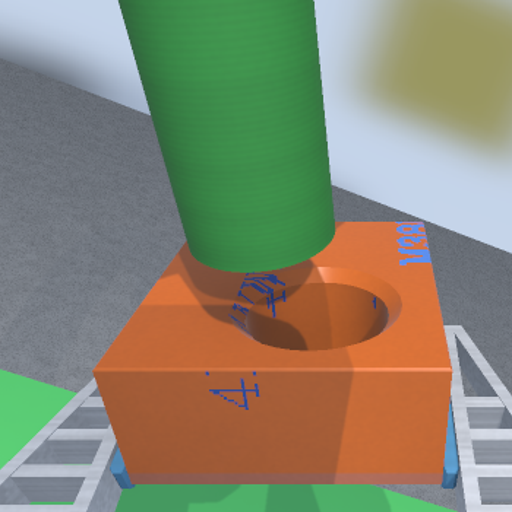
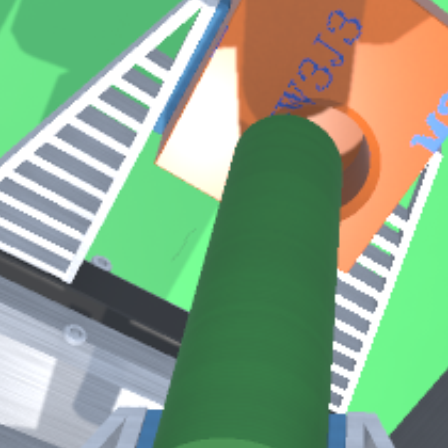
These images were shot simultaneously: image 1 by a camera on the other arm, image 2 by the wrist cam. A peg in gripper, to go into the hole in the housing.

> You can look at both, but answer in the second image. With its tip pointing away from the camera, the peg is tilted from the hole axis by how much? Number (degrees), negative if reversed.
-3.6
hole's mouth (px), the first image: (316, 303)
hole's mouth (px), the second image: (316, 165)
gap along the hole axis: 0.99 cm
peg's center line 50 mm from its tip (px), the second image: (257, 358)
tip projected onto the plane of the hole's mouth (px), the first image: (271, 303)
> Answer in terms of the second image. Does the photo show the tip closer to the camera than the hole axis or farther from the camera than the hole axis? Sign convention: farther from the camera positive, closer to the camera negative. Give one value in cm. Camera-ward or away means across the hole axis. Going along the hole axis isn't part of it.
-0.35
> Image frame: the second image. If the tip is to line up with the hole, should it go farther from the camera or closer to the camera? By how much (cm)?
farther, 0.35 cm
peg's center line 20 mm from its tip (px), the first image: (229, 55)
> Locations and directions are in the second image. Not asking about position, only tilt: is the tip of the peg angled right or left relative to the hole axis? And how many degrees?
right, 5.4°
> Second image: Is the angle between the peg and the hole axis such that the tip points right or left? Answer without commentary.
right
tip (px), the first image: (263, 233)
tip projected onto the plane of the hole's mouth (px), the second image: (286, 147)
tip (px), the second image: (287, 169)
